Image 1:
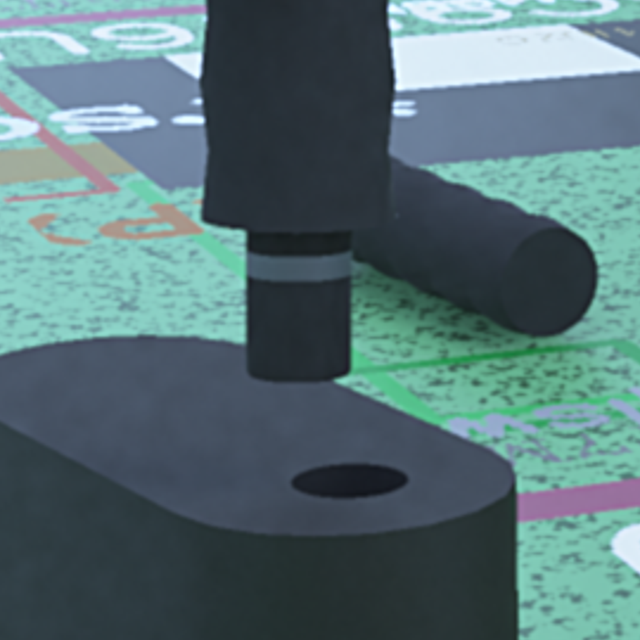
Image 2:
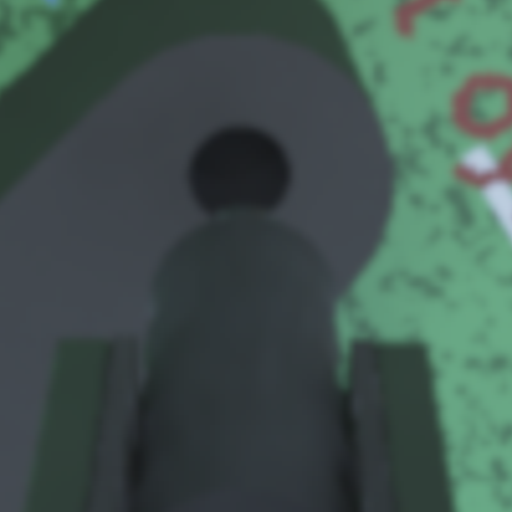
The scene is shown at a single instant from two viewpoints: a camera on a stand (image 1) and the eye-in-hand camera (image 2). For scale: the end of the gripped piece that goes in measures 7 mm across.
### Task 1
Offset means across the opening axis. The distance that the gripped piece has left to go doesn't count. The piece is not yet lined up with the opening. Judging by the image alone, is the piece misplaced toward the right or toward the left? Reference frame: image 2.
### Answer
Toward the left

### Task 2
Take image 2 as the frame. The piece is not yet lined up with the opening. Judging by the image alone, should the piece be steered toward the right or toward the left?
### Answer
Toward the right

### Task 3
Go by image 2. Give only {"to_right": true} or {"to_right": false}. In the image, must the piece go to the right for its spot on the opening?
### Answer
{"to_right": true}

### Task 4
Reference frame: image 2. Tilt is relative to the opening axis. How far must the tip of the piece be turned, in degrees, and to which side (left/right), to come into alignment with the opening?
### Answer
5 degrees, left

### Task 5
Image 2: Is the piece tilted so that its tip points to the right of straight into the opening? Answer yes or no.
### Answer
yes

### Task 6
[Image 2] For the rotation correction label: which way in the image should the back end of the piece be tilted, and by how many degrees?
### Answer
Right, 5°

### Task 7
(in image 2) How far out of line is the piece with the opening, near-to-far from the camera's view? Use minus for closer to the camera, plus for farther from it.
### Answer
+3.2 mm

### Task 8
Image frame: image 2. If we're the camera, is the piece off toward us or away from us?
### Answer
away from us
